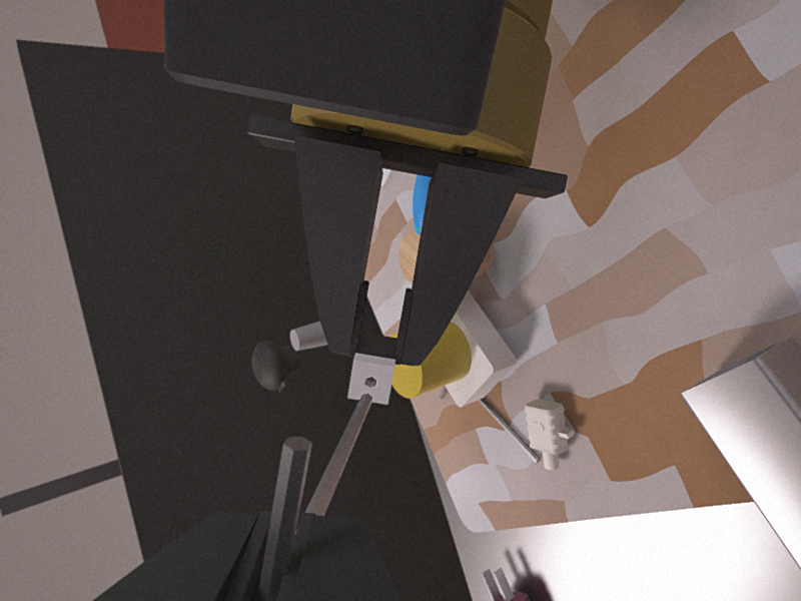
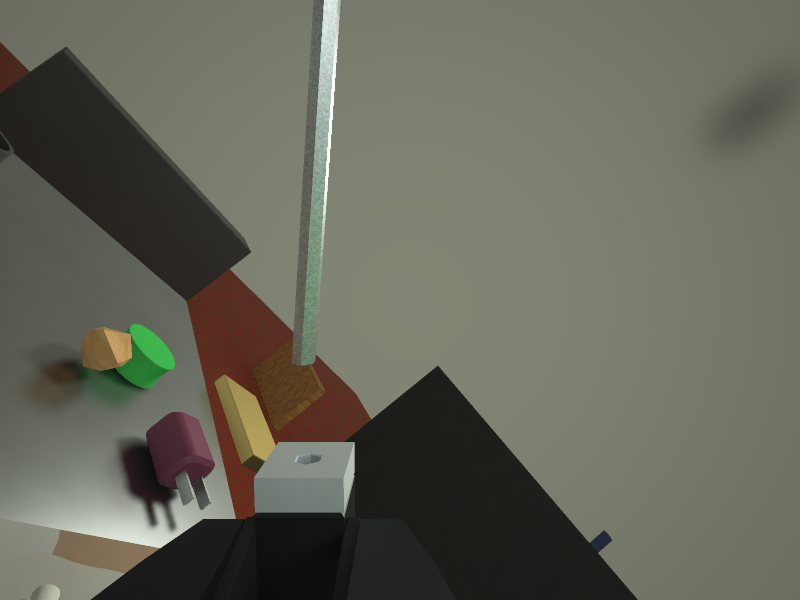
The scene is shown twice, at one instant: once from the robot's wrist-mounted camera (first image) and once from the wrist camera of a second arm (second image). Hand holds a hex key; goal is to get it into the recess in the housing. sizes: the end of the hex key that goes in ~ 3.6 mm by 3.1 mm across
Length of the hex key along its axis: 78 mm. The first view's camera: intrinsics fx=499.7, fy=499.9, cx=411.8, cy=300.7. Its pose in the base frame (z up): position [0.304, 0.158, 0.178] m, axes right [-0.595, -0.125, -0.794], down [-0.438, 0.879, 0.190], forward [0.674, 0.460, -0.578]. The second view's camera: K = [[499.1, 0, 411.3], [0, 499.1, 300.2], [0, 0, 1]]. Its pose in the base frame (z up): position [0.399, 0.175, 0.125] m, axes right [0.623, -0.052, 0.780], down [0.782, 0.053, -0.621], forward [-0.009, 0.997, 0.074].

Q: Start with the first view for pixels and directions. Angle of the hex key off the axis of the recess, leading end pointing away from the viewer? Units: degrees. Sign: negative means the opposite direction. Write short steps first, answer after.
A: If it were straight, the hex key would be seen about 30° from end-on
It's seen about 25° from end-on
Its rear end leans 30 - 25 = 5° toward the viewer, so its leading end points away from the viewer
Answer: 5
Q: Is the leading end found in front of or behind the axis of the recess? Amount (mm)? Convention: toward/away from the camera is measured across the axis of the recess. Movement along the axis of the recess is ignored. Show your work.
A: The first view: leading end at (366, 398), recess at (370, 382)
The second view: leading end at (303, 362), recess at (308, 458)
Let g be the gap along the axis, d the offset away from the first view's camera, and s the offset to the right in the first view
s ≈ -0.4 mm
In the first view it looks 4.6 mm out along the axis: 0.47 g + 0.88 d = 4.6
In the second view it looks 13.6 mm out along the axis: 0.92 g + 0.38 d + 0.08 s = 13.6
Solving: g = 16.2 mm, d = -3.4 mm
Answer: In front, 3.4 mm
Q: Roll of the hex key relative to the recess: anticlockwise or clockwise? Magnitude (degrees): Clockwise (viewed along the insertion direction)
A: Clockwise, 1°
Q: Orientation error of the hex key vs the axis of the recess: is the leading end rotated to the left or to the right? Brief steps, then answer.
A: Leading end at (366, 398)
50 mm back along its center line: (319, 503)
If it were straight, that would be at (343, 532)
The difference has a component of 28.4 px to the left
At about 5.35 px/mm, that's 28.4 / 5.35 = 5.3 mm
Its rear end leans asin(5.3 / 50) = 6° that way, so its leading end points to the right
Answer: Right
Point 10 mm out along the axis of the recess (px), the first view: (368, 398)
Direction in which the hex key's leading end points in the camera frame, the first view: [0.09, -0.20, 0.98]
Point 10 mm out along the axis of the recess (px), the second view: (307, 396)
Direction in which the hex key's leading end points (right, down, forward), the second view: [-0.11, 0.97, 0.20]
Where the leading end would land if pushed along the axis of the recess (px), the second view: (306, 468)
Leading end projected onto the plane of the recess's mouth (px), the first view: (371, 372)
